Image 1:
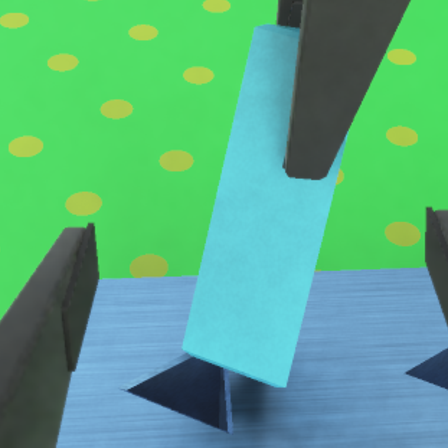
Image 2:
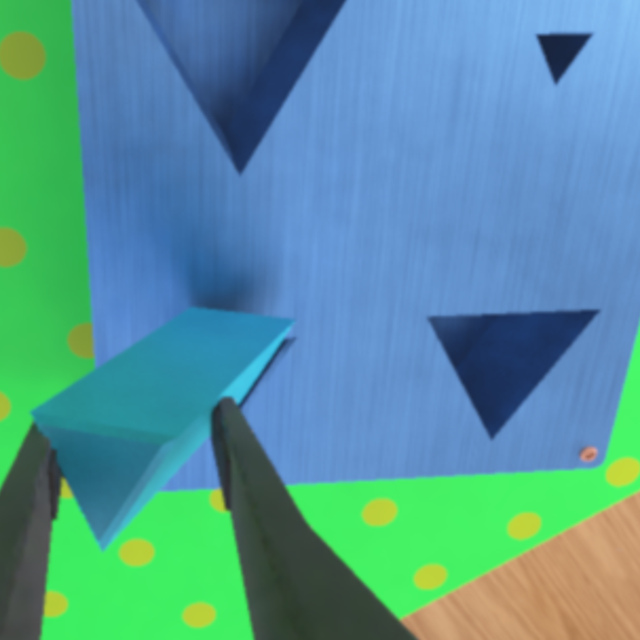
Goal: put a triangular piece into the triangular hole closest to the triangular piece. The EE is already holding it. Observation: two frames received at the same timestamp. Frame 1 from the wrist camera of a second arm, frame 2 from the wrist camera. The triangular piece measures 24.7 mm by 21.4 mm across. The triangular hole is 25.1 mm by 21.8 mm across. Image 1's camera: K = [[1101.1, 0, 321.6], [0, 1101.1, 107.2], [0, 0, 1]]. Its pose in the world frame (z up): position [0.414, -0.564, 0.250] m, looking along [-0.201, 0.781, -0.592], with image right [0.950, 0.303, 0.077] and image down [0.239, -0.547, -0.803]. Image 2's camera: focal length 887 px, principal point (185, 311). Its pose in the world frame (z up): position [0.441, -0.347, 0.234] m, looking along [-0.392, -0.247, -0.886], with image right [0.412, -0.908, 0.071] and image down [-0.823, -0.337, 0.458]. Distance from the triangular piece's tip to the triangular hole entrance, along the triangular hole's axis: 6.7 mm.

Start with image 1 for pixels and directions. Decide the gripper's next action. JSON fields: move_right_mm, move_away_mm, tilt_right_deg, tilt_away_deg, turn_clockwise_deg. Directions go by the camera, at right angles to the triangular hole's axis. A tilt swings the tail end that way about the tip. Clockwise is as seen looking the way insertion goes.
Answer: {"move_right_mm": -11.3, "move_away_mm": -0.4, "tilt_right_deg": -11, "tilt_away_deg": -26, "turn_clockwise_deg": 0}
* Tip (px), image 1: (244, 363)
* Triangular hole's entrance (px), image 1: (192, 383)
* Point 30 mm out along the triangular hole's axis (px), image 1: (193, 288)
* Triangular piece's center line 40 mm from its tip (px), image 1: (285, 190)
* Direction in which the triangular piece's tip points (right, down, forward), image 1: [-0.23, 0.96, 0.16]
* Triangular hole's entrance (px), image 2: (236, 370)
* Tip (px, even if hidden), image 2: (242, 342)
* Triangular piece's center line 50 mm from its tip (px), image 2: (159, 416)
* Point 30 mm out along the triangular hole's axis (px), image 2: (253, 444)
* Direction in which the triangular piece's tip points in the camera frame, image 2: [0.35, -0.23, 0.91]
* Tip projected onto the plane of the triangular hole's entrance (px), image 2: (239, 328)
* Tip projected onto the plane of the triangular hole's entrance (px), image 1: (243, 383)
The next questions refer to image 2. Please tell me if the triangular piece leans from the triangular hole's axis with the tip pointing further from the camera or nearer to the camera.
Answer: Further
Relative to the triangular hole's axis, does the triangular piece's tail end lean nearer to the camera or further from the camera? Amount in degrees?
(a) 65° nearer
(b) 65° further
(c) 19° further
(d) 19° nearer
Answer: d
